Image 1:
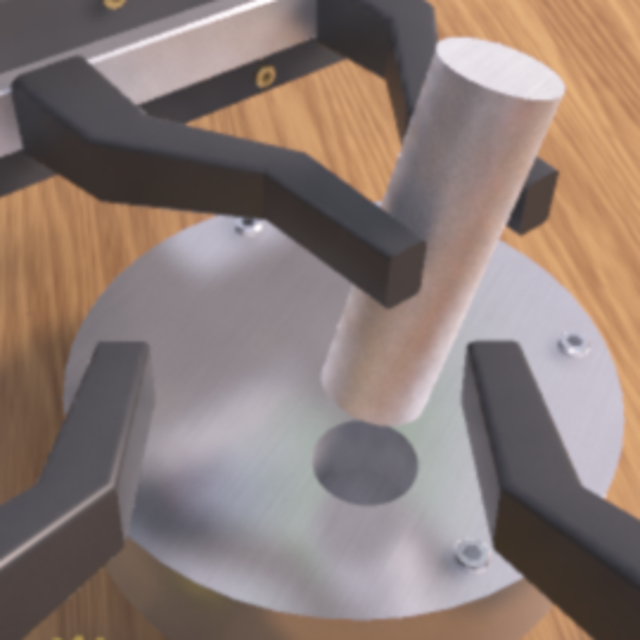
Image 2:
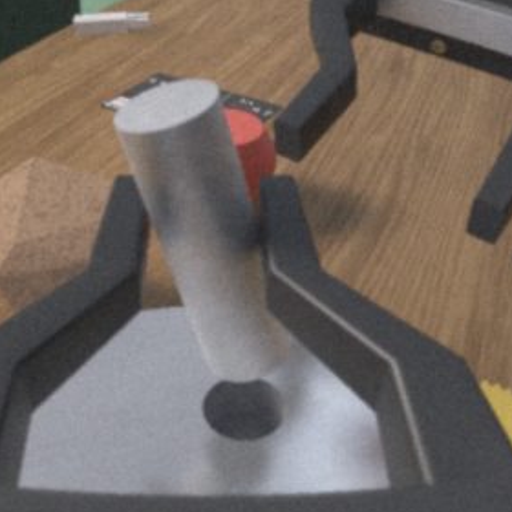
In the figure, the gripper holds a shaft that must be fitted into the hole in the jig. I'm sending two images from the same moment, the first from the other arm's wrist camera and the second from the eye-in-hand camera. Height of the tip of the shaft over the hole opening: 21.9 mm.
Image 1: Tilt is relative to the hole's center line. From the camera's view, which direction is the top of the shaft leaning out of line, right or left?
Right

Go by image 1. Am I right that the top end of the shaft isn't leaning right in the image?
No

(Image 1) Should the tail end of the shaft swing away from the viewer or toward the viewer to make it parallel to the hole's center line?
Toward
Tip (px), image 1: [373, 388]
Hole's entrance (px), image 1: [365, 461]
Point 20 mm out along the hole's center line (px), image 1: [372, 395]
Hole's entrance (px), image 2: [244, 407]
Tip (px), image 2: [248, 349]
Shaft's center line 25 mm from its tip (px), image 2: [220, 268]
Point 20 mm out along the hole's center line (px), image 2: [247, 354]
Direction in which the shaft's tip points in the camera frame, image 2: [0.28, 0.83, 0.48]
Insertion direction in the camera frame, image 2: [0.01, 0.85, 0.53]
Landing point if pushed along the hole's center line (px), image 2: [244, 407]
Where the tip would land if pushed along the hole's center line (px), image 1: [364, 461]
